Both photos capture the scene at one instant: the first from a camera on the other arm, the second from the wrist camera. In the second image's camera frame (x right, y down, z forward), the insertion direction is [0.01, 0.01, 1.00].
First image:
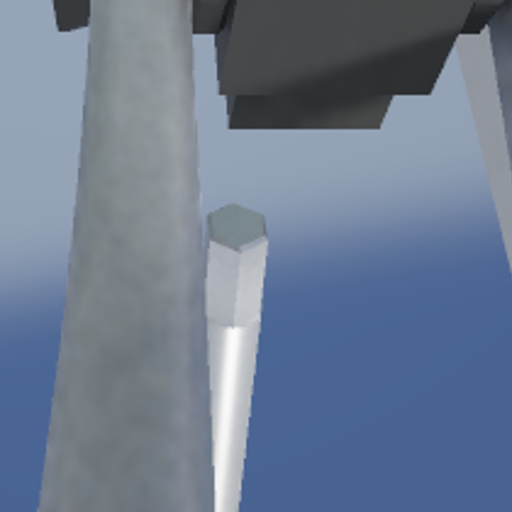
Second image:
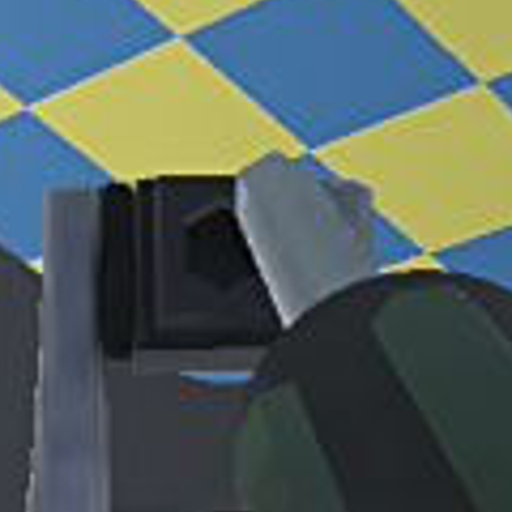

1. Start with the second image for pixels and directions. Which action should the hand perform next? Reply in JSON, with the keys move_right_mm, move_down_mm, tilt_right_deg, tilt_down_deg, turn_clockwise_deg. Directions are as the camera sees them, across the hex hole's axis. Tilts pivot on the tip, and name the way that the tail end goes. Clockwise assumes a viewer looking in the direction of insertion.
{"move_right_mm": -1.5, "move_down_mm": -1.5, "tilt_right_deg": -1, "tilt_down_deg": -22, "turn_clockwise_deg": 0}
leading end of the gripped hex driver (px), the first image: (237, 224)
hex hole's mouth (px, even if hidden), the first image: (294, 58)
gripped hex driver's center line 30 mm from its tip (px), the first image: (216, 439)
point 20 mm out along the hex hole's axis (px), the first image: (262, 173)
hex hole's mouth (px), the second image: (222, 244)
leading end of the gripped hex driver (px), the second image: (273, 191)
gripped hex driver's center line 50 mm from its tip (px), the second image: (374, 375)
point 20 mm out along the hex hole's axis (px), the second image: (242, 192)
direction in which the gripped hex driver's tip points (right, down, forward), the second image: [0.00, -0.36, 0.93]
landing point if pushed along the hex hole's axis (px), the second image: (241, 262)
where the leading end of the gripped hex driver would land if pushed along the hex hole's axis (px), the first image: (275, 76)
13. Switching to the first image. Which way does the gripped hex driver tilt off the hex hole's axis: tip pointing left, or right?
left
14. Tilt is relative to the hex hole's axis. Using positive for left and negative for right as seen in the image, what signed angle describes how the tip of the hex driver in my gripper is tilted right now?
6.6°
